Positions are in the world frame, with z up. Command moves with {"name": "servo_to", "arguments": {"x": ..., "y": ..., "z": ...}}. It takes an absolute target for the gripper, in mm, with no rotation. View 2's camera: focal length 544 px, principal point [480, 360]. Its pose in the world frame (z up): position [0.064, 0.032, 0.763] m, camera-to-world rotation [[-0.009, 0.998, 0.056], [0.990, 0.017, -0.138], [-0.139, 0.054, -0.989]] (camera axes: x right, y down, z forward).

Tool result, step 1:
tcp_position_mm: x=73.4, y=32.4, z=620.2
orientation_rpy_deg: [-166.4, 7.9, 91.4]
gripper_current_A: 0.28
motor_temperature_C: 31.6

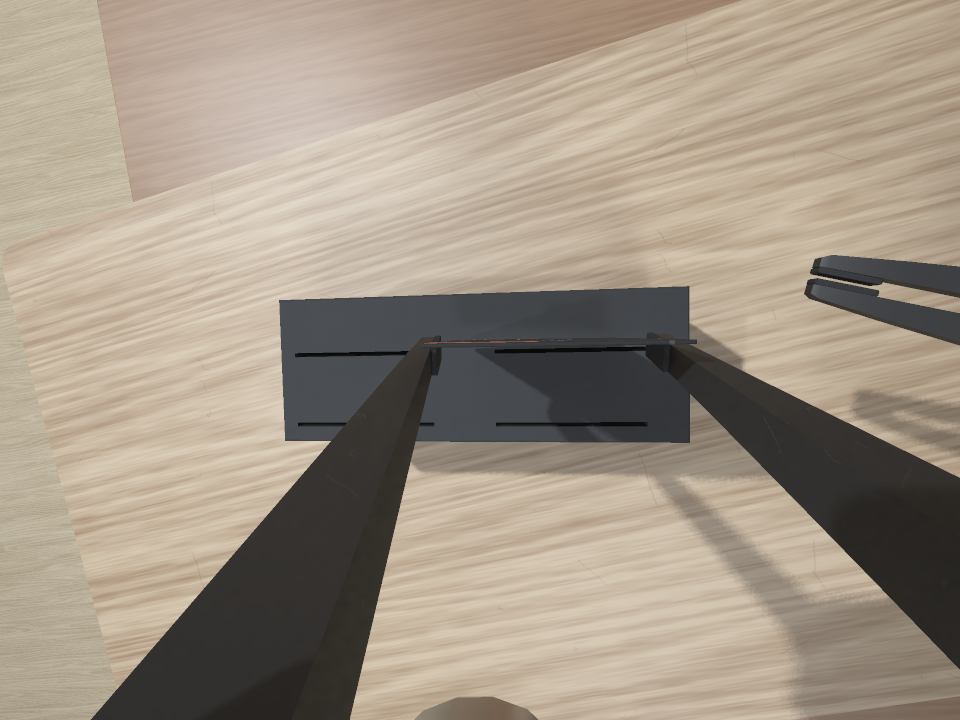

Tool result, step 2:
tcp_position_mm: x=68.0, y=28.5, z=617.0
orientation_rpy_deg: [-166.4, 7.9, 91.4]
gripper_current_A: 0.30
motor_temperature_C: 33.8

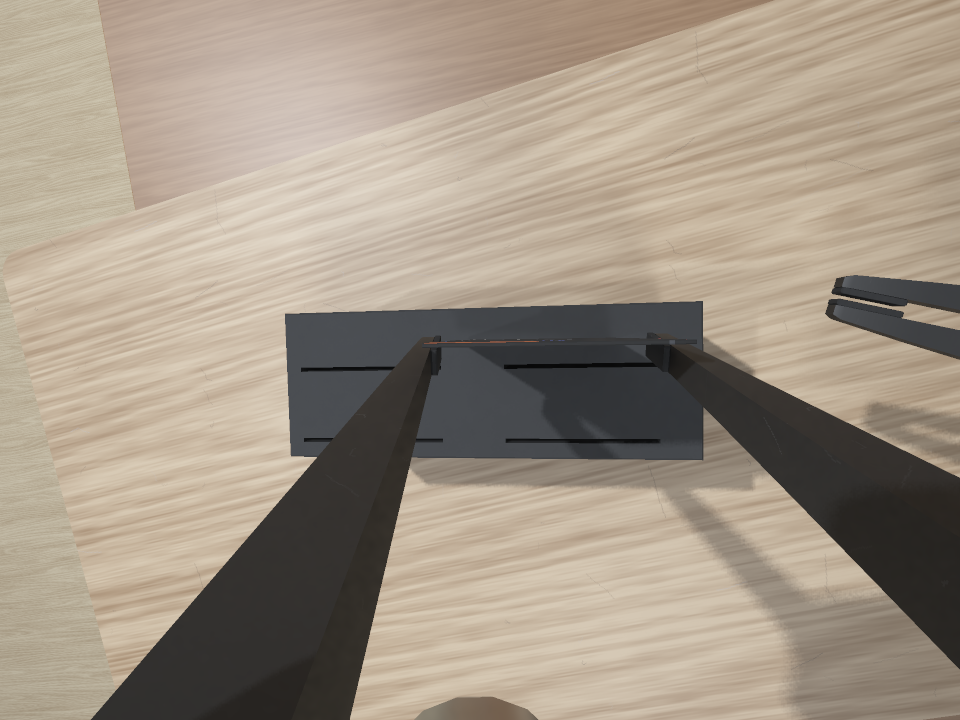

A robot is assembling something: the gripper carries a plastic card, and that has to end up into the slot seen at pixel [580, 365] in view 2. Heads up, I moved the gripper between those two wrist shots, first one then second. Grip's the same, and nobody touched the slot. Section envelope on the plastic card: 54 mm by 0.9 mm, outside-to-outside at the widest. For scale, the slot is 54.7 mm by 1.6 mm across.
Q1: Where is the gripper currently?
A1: x=68.0, y=28.5, z=617.0
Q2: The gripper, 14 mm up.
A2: {"name": "servo_to", "arguments": {"x": 68.0, "y": 28.5, "z": 631.0}}
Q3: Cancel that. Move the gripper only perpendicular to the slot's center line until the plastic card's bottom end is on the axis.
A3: {"name": "servo_to", "arguments": {"x": 77.0, "y": 44.8, "z": 617.0}}
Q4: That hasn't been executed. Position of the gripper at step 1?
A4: x=73.4, y=32.4, z=620.2
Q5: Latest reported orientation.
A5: [-166.4, 7.9, 91.4]
